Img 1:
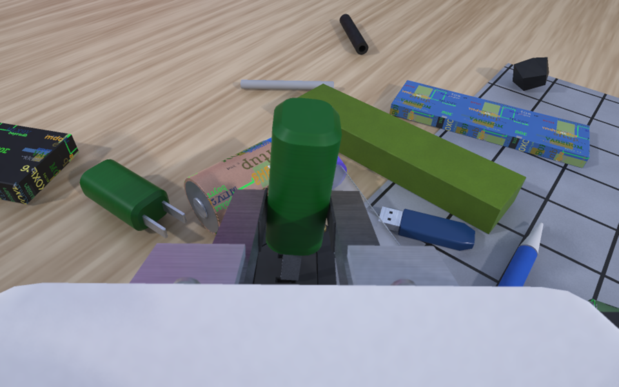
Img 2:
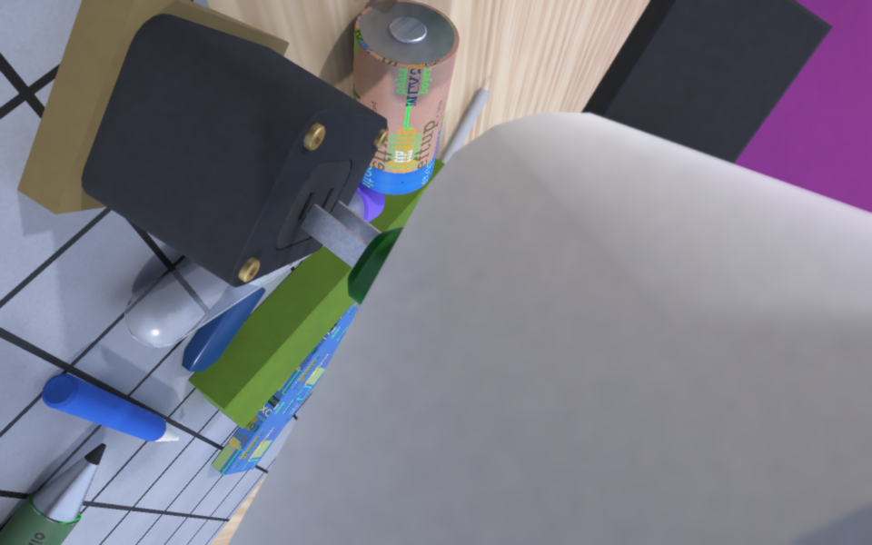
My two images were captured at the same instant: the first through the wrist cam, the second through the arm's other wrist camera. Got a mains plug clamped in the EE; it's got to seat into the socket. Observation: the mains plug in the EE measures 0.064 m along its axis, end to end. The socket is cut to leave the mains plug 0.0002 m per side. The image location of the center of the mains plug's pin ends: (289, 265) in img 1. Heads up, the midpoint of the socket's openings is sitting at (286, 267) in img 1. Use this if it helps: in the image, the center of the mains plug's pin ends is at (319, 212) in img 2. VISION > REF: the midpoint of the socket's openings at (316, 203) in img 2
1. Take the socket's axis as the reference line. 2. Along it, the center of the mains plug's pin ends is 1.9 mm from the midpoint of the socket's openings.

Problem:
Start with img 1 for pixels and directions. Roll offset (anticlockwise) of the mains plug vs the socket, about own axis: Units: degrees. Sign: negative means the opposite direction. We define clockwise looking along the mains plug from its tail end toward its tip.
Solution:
+1

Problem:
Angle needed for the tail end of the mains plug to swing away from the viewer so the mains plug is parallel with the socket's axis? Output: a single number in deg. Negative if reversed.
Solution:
+5

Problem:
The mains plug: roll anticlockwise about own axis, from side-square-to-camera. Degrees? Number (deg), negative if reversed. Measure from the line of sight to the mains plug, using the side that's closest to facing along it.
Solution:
+4
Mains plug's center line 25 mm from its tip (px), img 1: (295, 216)
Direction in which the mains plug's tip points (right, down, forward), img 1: [-0.11, 0.76, 0.64]
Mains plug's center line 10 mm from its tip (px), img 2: (352, 237)
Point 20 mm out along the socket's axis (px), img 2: (387, 247)
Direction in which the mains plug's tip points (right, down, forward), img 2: [-0.79, -0.60, 0.12]
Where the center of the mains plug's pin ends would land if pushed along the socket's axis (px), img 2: (313, 208)
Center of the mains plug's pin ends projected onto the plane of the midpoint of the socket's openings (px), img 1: (289, 268)
